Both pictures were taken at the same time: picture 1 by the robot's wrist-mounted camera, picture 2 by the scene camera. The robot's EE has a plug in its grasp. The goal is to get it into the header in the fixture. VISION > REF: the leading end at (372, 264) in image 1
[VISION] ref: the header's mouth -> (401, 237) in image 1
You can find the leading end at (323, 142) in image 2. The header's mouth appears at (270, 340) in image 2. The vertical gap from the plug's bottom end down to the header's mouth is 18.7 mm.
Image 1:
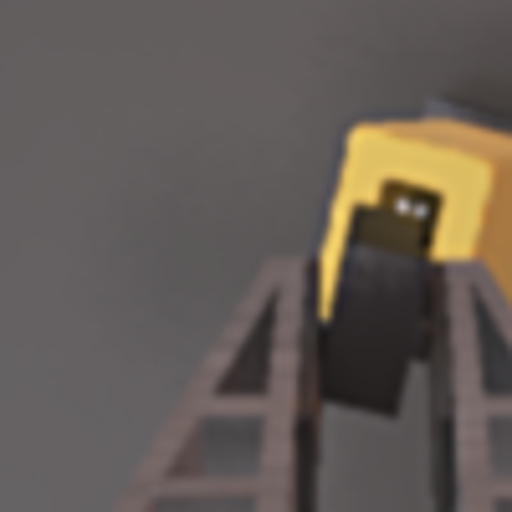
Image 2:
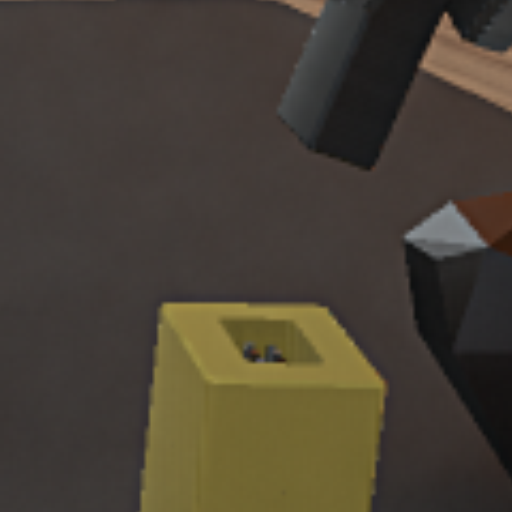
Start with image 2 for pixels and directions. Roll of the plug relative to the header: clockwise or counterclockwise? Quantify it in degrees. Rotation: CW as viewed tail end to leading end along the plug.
1° counterclockwise
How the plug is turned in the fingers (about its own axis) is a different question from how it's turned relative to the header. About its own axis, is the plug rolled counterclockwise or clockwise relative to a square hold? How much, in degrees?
13° clockwise
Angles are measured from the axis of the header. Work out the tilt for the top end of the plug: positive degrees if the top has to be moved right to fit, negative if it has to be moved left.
-17°
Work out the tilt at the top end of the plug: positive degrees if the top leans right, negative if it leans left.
+17°
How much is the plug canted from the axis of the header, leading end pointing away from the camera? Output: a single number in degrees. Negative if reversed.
-4
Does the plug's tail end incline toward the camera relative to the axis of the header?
No
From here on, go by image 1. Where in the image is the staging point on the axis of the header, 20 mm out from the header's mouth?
(344, 254)
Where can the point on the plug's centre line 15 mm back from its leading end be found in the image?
(372, 295)
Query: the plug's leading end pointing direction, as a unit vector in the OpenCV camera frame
[0.00, 0.07, 1.00]
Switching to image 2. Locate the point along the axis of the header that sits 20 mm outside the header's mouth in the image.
(295, 126)
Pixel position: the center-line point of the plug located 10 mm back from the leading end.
(369, 38)
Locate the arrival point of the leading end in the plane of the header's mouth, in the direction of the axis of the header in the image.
(299, 342)
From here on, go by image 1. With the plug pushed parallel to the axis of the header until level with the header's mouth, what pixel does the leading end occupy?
(423, 247)
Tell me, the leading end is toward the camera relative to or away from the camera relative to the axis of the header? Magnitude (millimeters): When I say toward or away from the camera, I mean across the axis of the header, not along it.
2 mm toward
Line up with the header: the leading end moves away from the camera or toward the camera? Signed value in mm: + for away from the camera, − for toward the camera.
2
